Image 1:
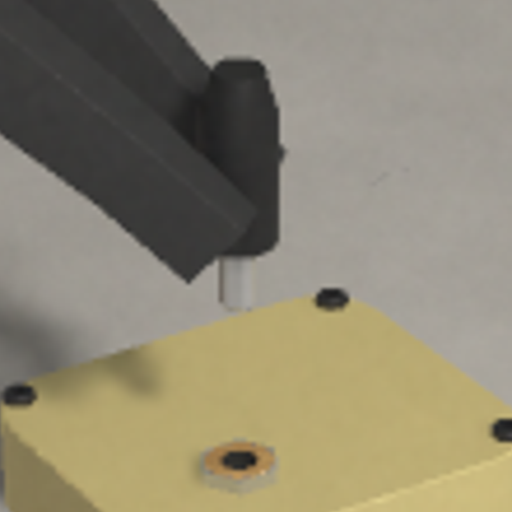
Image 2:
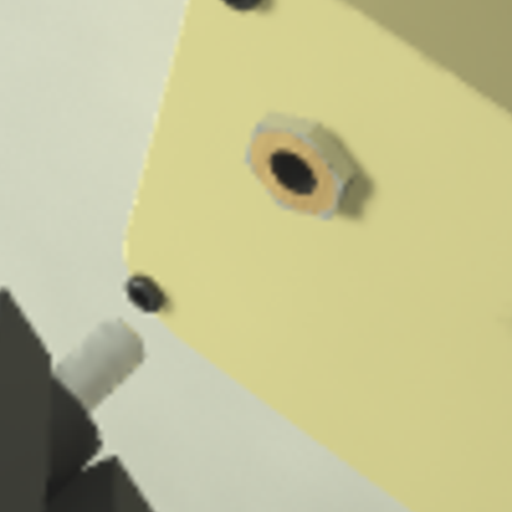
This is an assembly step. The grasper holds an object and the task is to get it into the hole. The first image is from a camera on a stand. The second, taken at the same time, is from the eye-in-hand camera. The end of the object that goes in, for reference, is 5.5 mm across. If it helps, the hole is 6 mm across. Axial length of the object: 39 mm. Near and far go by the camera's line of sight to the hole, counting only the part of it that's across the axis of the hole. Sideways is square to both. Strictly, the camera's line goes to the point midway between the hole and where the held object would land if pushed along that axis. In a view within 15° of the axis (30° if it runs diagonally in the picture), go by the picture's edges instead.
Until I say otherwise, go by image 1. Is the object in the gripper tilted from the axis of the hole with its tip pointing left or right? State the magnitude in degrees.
2 deg left
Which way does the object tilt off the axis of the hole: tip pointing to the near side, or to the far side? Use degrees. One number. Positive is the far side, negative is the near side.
1
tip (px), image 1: x=238, y=305
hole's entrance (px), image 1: x=239, y=460
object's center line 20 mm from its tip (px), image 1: x=238, y=185
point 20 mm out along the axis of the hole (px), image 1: x=236, y=345
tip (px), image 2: x=128, y=335
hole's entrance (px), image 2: x=292, y=172
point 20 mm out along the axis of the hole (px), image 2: x=178, y=292
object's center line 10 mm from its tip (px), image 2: x=59, y=402
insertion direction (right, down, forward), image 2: [0.64, -0.53, 0.56]
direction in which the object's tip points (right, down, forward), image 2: [0.66, -0.52, 0.54]
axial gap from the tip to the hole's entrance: 27.1 mm
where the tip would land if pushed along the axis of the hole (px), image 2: x=287, y=170
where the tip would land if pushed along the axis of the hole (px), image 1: x=242, y=461
